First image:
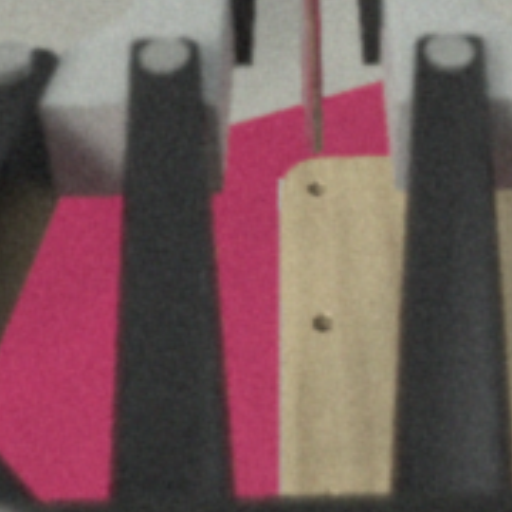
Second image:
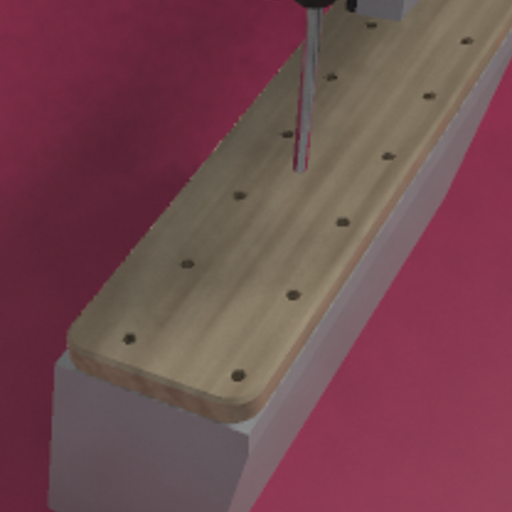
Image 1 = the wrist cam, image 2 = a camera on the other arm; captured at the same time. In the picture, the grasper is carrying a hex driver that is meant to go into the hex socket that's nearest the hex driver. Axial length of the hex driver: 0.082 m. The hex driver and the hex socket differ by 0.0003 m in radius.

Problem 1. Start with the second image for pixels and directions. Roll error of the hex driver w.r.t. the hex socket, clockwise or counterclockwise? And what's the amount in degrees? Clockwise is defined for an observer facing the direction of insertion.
Can't tell exactly from this view: probably between 18° clockwise and 22° counterclockwise. I'd look again from closer, or from another side.
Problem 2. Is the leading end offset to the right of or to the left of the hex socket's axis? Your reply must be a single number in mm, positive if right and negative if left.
-0.2
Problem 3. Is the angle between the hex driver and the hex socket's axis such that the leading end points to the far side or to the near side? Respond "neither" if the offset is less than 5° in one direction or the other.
neither
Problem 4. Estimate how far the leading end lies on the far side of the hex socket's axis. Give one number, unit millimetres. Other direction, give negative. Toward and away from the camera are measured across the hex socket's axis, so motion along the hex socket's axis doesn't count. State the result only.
-3.3
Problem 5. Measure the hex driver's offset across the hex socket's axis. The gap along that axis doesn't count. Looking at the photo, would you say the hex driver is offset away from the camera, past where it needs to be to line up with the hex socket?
No
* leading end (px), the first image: (314, 147)
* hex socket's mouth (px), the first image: (322, 321)
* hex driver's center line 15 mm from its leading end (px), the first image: (311, 76)
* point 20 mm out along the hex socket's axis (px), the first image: (322, 244)
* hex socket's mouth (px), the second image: (292, 294)
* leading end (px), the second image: (299, 169)
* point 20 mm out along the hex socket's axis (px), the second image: (296, 230)
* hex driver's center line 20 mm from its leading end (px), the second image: (307, 84)
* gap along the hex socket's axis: 39.0 mm
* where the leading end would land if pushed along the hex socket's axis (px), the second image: (291, 303)
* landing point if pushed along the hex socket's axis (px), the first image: (315, 306)
